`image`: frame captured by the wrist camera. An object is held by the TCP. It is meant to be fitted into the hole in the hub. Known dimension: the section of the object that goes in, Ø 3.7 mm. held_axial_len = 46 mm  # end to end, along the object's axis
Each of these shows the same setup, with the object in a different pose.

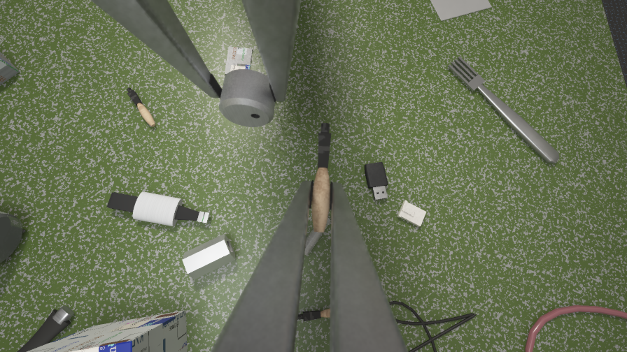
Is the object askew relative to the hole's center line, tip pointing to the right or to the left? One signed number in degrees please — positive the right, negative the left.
-1
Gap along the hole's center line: 2.8 mm

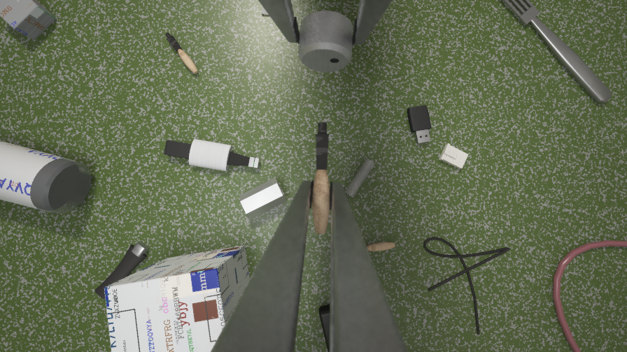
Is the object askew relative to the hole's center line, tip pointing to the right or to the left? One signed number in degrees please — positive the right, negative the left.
-2
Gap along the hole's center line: 30.1 mm

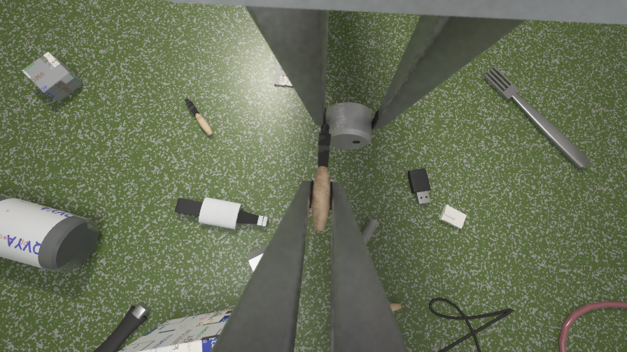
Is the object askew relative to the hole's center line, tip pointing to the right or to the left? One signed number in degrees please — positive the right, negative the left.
0
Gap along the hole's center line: 1.2 mm

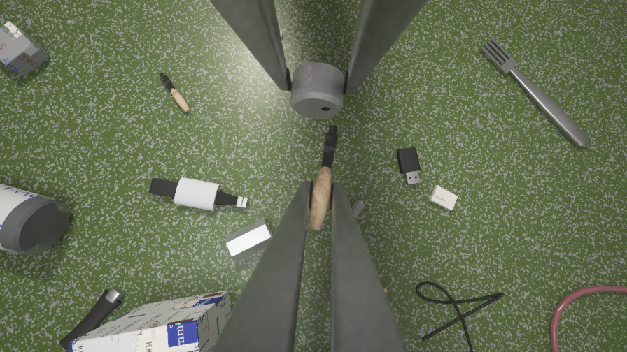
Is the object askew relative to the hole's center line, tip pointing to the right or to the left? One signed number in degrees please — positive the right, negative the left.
+7
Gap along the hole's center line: 8.2 mm

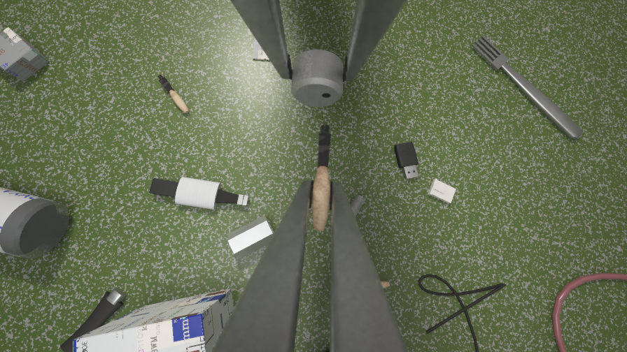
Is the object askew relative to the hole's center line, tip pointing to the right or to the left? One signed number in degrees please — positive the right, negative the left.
+2
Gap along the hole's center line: 15.6 mm

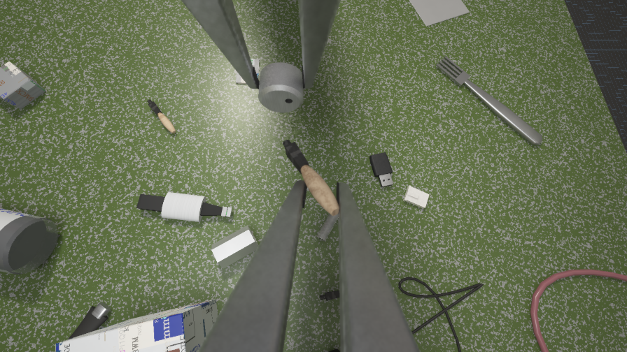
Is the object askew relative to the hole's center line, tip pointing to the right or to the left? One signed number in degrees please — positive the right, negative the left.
-25
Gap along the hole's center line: 28.0 mm

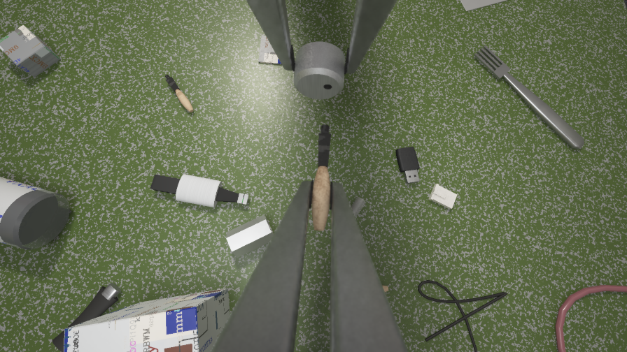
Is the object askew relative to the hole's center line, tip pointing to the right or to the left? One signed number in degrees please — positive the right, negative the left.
0
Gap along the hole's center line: 20.7 mm
